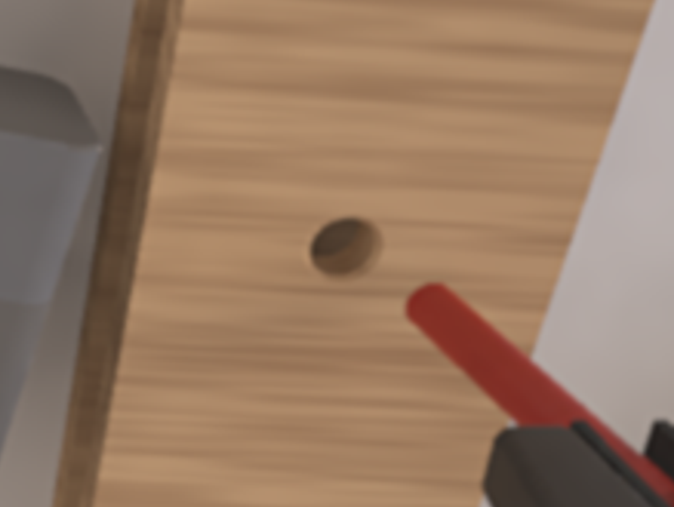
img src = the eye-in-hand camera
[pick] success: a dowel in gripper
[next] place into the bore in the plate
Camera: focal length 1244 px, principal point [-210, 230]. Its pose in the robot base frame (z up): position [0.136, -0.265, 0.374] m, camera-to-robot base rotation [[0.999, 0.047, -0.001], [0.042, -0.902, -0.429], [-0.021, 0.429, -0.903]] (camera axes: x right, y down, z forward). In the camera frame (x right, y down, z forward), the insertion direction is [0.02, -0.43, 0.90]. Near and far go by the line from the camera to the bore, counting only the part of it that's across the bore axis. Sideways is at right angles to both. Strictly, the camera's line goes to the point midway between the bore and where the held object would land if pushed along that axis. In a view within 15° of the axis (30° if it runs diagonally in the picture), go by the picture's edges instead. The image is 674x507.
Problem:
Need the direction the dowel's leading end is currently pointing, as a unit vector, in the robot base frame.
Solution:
[-0.09, 0.01, -1.00]

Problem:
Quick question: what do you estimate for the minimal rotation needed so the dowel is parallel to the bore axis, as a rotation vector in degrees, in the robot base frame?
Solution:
[0, -5, 0]

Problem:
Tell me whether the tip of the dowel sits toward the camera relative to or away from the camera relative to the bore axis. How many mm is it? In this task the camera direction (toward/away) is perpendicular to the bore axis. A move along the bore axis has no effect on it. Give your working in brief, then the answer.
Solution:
Leading end at [425, 300], bore at [344, 249]
Gap along the axis ≈ 3.5 mm
Pushed straight in, it lands at [410, 284]
Its miss has a component of 66.9 px away from the camera
Scale that way ≈ 8.44 px/mm
Offset = 66.9 / 8.44 = 7.9 mm
Final answer: away, 7.9 mm

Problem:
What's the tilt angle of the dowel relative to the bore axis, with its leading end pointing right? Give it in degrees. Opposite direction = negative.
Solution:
-3

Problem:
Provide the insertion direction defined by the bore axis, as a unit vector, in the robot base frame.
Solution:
[0.00, 0.00, -1.00]

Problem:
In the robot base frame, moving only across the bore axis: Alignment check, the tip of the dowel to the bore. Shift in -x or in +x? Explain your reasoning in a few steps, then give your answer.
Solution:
Move right ≈ -2.5 mm, along [0.68, 0.73, 0.00]
Move away from the camera ≈ -7.9 mm, along [0.73, -0.68, 0.00]
x: -2.5 × 0.68 + -7.9 × 0.73 = -7.5 mm
Final answer: -x

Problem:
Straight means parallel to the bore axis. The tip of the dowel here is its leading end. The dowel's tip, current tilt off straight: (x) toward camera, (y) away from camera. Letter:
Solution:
x

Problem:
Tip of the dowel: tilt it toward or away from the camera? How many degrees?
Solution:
Away, 4°

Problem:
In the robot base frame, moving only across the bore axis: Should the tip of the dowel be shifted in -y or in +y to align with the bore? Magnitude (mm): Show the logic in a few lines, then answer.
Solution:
Move right ≈ -2.5 mm, along [0.68, 0.73, 0.00]
Move away from the camera ≈ -7.9 mm, along [0.73, -0.68, 0.00]
y: -2.5 × 0.73 + -7.9 × -0.68 = 3.5 mm
Final answer: +y, 3.5 mm
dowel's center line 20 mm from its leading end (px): [550, 415]
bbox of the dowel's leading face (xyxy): [407, 284, 443, 316]
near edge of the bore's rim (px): [325, 229]
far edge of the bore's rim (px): [362, 270]
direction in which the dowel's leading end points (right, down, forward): [-0.07, -0.44, 0.90]
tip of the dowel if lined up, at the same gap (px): [357, 265]
